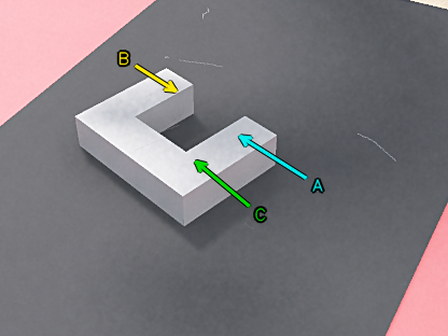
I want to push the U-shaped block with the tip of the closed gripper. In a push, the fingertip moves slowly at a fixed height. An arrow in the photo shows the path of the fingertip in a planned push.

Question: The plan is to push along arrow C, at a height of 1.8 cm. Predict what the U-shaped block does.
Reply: It slides along with almost no turn.
